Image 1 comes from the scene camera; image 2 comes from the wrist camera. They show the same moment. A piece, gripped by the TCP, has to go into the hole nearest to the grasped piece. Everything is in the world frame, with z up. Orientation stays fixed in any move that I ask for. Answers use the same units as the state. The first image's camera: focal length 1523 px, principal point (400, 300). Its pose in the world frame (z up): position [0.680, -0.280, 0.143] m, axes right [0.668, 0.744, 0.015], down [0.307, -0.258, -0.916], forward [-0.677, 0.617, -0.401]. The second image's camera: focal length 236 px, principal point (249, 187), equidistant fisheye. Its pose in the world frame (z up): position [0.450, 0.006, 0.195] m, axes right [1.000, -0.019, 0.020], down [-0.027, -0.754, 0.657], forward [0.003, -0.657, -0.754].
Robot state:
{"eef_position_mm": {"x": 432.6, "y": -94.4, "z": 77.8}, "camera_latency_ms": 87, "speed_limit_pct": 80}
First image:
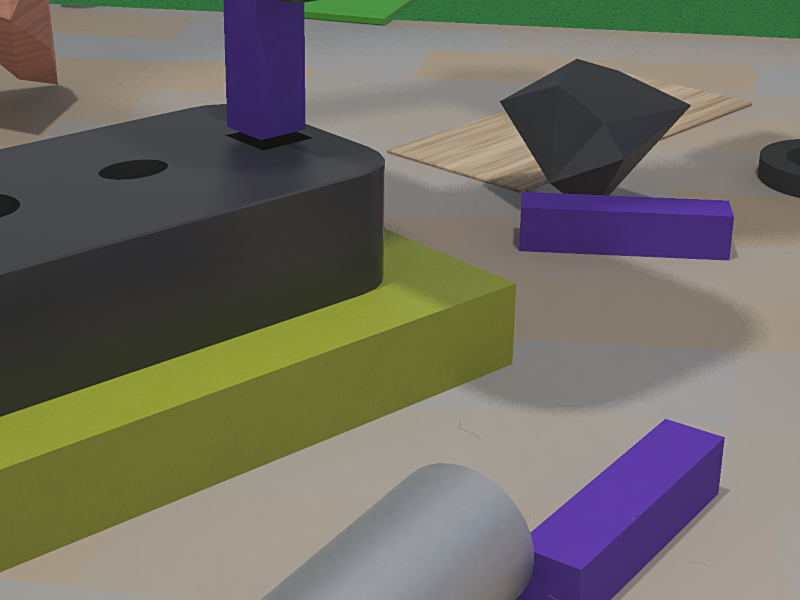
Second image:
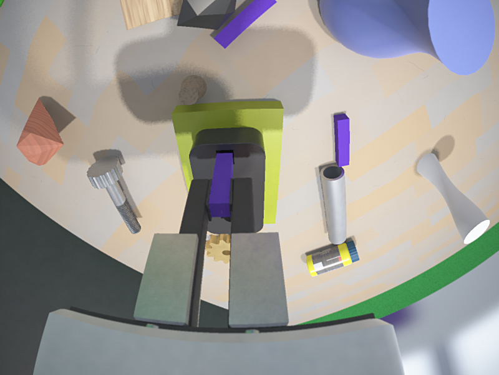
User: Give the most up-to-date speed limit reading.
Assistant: 80%

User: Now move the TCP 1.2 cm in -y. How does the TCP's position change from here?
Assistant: {"x": 0.0, "y": -12.0, "z": 0.0}
